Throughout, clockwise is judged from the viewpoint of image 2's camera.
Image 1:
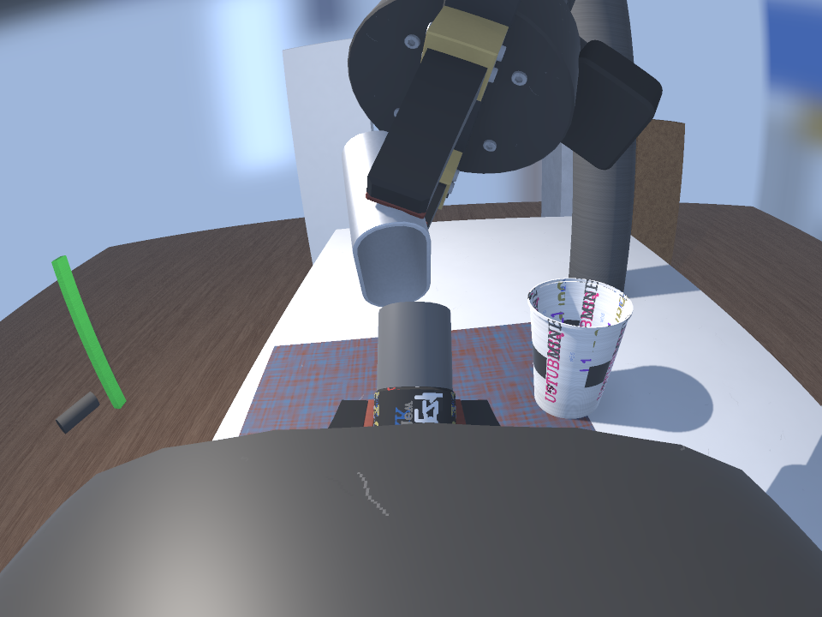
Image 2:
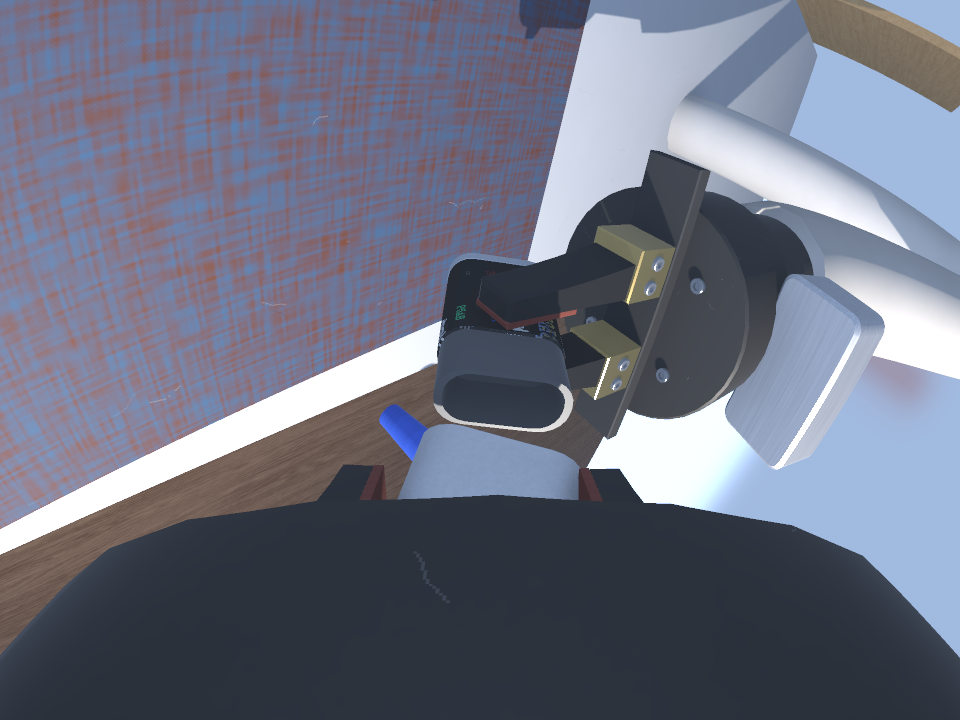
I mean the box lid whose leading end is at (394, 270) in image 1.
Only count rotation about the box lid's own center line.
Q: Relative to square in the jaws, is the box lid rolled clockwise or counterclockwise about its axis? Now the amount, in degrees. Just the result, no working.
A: 7 degrees clockwise
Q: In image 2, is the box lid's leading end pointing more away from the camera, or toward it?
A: Away
